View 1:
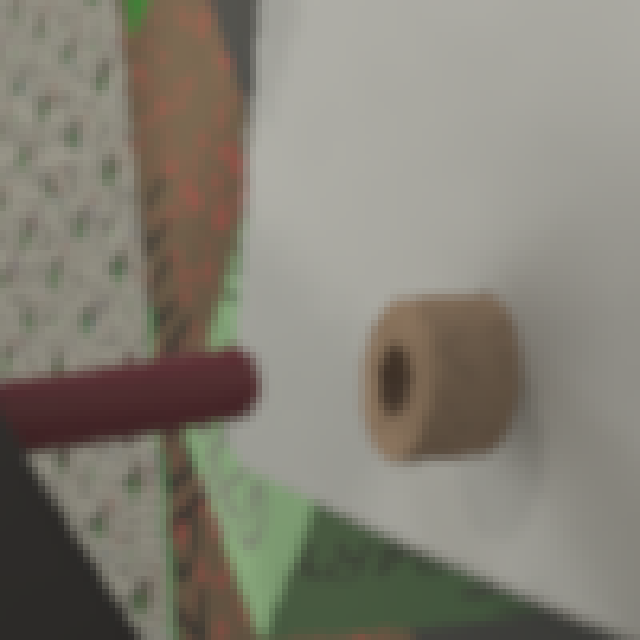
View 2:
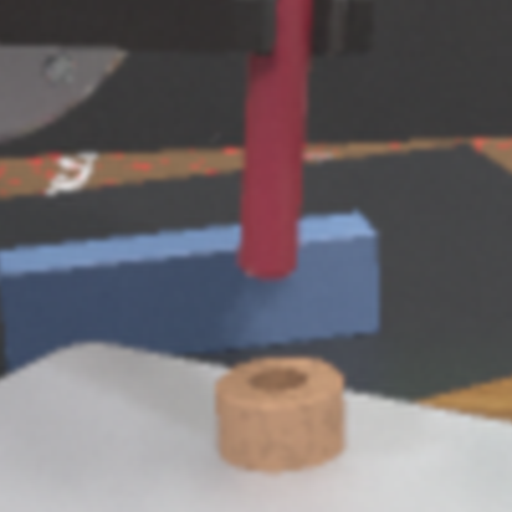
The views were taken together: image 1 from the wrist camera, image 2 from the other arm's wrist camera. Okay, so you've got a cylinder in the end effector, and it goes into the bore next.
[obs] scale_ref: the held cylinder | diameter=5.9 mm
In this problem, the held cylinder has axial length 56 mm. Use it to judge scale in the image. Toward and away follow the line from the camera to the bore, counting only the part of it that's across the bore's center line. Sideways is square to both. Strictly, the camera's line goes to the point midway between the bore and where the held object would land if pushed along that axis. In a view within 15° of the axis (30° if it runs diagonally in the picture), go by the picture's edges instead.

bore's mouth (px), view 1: (393, 380)
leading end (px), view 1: (252, 379)
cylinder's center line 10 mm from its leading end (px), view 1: (118, 402)
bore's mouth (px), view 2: (278, 379)
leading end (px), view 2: (267, 274)
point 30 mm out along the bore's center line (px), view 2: (262, 92)
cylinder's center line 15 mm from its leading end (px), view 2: (275, 125)
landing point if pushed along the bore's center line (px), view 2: (273, 381)
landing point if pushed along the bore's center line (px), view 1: (396, 374)
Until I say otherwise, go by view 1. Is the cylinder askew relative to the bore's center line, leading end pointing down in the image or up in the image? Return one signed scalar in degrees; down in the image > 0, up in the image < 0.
-10
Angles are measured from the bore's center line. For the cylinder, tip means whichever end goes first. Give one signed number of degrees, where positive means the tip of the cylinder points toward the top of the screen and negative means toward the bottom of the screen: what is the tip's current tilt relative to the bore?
10
